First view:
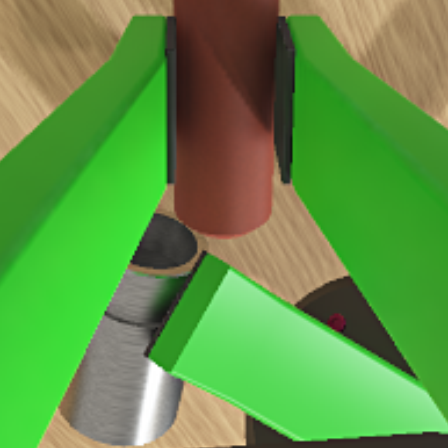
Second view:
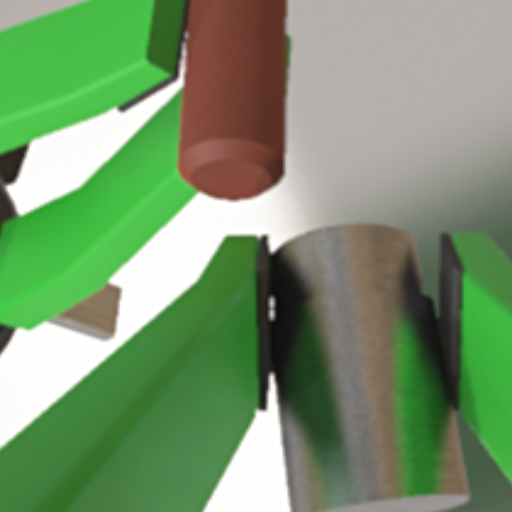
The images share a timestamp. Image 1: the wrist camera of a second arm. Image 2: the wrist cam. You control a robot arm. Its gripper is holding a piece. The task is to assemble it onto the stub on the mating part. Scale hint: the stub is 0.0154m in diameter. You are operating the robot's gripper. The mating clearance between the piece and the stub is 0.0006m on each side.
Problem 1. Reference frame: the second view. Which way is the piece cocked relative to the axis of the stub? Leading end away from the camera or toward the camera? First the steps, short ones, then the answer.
If it were straight, the piece would be seen about 62° from end-on
It's seen about 70° from end-on
Its rear end leans 70 - 62 = 8° away from the camera, so its leading end points toward the camera
Answer: Toward
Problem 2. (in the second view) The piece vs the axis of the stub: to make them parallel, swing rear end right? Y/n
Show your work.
Leading end at (341,251)
30 mm back along its center line: (374,471)
If it were straight, that would be at (345,466)
The difference has a component of 30.7 px right
At about 7.98 px/mm, that's 30.7 / 7.98 = 3.8 mm
Its rear end leans asin(3.8 / 30) = 7° that way, so its leading end points left
Answer: No
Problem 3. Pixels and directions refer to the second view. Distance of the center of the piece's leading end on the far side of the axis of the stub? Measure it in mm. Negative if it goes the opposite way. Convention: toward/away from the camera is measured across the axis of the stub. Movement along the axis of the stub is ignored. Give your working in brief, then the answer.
The second view: leading end at (341,251), stub at (231,181)
The first view: leading end at (149,238), stub at (222,217)
Let g be the gap along the axis, d the offset away from the second view's camera, and s the offset to the right in the second view
s ≈ 15.4 mm
In the second view it looks 9.1 mm out along the axis: 0.85 g + 0.53 d - 0.03 s = 9.1
In the first view it looks -12.3 mm across the axis (right is positive): -0.65 d - 0.76 s = -12.3
Solving: g = 10.7 mm, d = 0.9 mm
Answer: 0.9
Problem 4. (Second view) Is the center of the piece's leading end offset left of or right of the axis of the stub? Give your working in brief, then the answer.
Leading end at (341,251), stub at (231,181)
Gap along the axis ≈ 10.7 mm
Pushed straight on, it lands at (339,186)
Its miss has a component of 108.7 px right
Scale that way ≈ 7.05 px/mm
Offset = 108.7 / 7.05 = 15.4 mm
Answer: Right
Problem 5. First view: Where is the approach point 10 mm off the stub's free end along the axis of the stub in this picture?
(221,270)
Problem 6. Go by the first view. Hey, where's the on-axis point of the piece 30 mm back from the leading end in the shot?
(121,376)
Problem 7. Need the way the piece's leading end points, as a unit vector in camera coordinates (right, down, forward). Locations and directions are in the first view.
[0.18, -0.91, -0.36]
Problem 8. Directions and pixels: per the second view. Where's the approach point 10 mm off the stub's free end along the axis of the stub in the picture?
(228,243)
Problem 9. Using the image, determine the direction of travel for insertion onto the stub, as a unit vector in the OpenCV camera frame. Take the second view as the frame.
[-0.01, -0.87, 0.50]
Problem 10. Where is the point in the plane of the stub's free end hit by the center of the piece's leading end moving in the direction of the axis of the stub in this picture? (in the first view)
(149,184)
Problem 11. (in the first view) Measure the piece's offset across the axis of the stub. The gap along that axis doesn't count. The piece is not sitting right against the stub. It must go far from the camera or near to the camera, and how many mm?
Near to the camera, by 9.8 mm.
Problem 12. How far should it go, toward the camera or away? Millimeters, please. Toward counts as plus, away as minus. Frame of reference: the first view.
+9.8 mm
